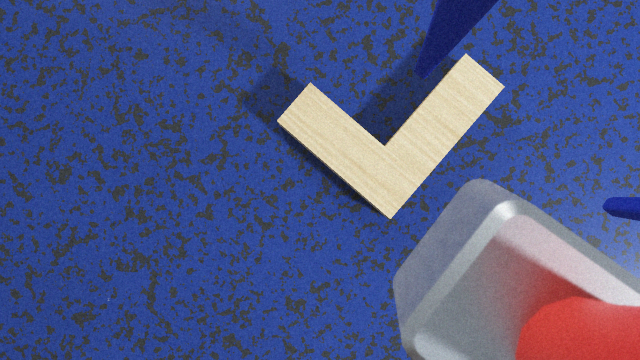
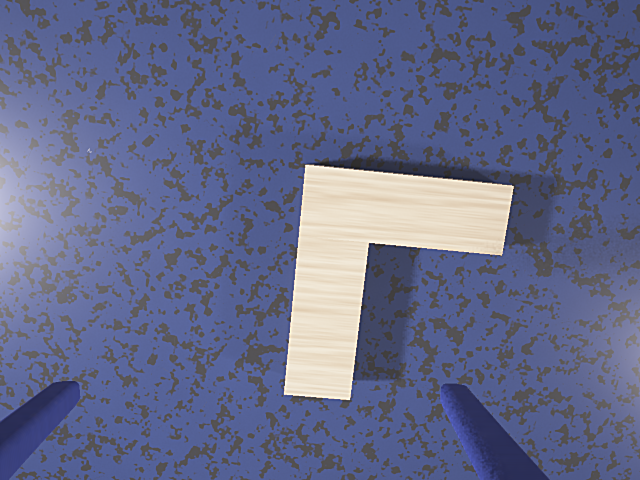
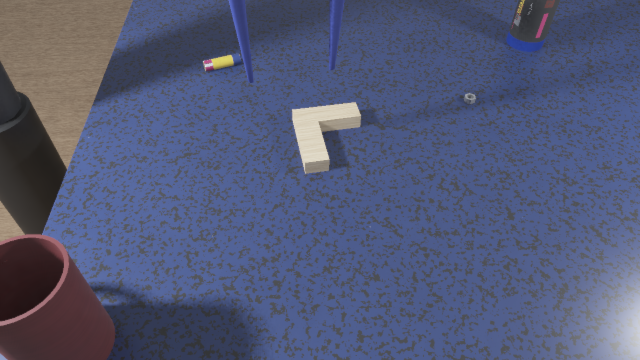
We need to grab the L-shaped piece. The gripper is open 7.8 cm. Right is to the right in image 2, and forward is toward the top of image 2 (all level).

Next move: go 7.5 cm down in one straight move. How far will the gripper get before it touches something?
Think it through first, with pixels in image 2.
Path of the gripper's tip: [261, 392] to [281, 293]
Height above the table: 9.9 cm to 2.5 cm
Nothing is in the way.
Answer: All the way
